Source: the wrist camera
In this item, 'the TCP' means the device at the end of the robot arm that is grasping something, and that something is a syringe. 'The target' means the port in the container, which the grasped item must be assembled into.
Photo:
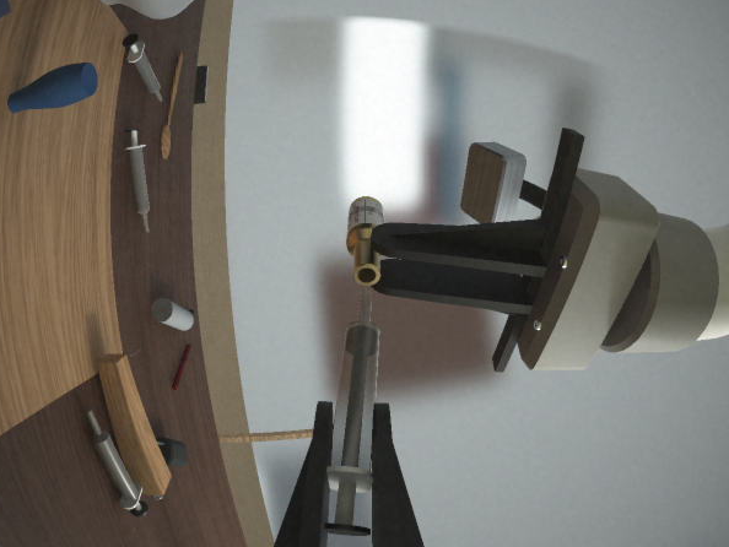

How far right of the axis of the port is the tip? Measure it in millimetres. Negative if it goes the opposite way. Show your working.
Tip at x=366, y=292, port at x=366, y=275
Gap along the axis ≈ 3.1 mm
Pushed straight in, it lands at x=366, y=287
Its miss has a component of 0.5 px left
Scale that way ≈ 2.44 px/mm
Offset = 0.5 / 2.44 = 0.2 mm
Final answer: -0.2
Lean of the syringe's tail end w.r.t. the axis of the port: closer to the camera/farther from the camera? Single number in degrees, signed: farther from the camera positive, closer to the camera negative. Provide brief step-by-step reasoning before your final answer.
Tip at x=366, y=292
50 mm back along its center line: x=355, y=402
If it were straight, that would be at x=367, y=393
The difference has a component of 9.9 px farther from the camera
At about 1.76 px/mm, that's 9.9 / 1.76 = 5.6 mm
Its tail end leans asin(5.6 / 50) = 6° that way, so its tip points closer to the camera
Final answer: 6
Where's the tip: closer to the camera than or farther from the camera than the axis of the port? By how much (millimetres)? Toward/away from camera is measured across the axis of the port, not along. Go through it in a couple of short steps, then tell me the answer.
Tip at x=366, y=292, port at x=366, y=275
Gap along the axis ≈ 3.1 mm
Pushed straight in, it lands at x=366, y=287
Its miss has a component of 12.1 px farther from the camera
Scale that way ≈ 1.94 px/mm
Offset = 12.1 / 1.94 = 6.2 mm
Final answer: 6.2 mm farther
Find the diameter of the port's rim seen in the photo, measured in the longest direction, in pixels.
19
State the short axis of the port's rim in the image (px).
15
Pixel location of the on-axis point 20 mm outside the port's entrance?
x=367, y=308
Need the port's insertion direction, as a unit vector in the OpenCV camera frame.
[0.01, -0.56, 0.83]
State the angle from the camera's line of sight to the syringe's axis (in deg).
46
